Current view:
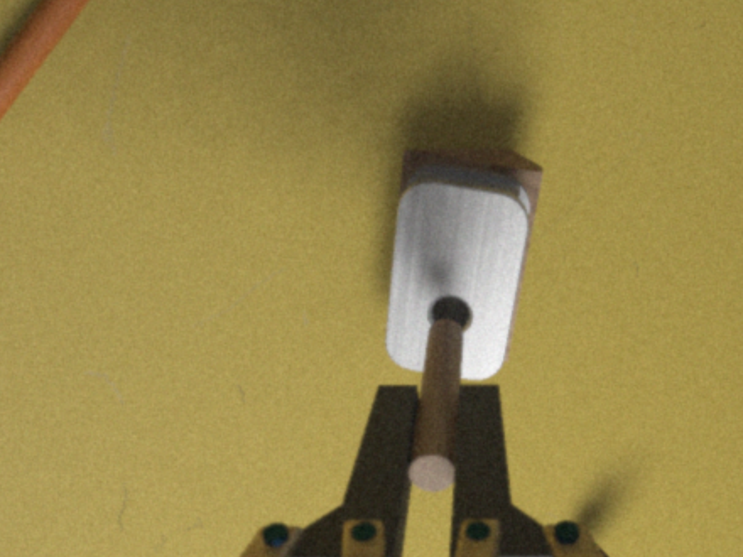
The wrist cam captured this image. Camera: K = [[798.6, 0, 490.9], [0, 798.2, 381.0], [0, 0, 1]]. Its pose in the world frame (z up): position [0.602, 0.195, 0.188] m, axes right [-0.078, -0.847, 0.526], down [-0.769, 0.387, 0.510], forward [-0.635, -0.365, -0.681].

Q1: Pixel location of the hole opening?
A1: [450, 315]

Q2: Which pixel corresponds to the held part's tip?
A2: [445, 334]

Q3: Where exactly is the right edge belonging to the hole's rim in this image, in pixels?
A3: [469, 320]

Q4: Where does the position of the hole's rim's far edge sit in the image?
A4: [446, 332]

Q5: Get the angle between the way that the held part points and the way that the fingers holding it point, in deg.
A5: 0°

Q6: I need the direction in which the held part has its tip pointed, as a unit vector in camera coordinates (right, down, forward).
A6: [0.00, -0.54, 0.84]

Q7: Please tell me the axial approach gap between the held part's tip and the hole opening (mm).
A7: 11.0 mm

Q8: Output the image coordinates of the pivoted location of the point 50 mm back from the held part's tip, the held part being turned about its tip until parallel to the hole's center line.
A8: [420, 447]

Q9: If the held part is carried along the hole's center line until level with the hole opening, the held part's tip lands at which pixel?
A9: [450, 316]

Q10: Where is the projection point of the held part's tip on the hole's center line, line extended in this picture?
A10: [445, 334]

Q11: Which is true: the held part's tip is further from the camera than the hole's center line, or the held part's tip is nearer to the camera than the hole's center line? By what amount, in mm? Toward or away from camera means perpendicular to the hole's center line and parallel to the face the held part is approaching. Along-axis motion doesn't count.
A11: Further, 0.1 mm

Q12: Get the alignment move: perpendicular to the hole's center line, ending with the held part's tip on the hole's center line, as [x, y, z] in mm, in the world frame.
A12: [0.1, 0.0, 0.0]

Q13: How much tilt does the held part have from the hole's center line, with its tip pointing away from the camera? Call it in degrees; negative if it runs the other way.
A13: -1

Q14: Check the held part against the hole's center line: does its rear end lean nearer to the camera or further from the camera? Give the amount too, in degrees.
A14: Further, 1°

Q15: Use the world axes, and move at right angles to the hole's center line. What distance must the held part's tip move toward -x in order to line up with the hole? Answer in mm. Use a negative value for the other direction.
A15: -0.1

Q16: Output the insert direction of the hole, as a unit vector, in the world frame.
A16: [-0.15, -0.56, -0.82]

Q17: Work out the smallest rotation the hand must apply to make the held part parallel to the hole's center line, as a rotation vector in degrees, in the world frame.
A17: [-3, 2, -1]
